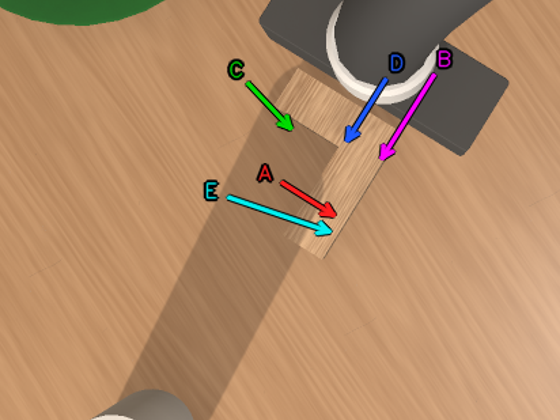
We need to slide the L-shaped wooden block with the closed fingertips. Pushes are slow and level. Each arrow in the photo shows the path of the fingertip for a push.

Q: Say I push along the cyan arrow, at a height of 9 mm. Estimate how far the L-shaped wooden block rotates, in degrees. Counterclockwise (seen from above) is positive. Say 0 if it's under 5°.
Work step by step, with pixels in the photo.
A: The push goes from (228, 197) to (329, 231).
In the photo, it goes mostly right.
The center of mass is at (335, 158).
The push's line passes below the center of mass.
Pushing right, below the center of mass, turns it counterclockwise.
Answer: 27
